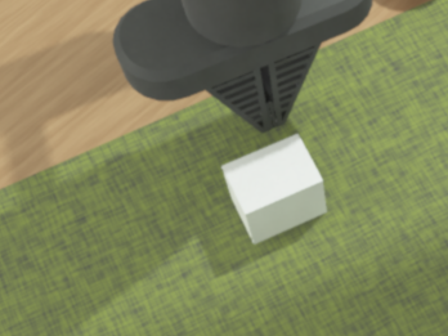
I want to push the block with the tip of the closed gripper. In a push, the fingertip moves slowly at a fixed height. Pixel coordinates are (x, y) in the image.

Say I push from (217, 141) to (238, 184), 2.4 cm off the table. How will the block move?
It slides, and turns counterclockwise by about 15° (seen from above).
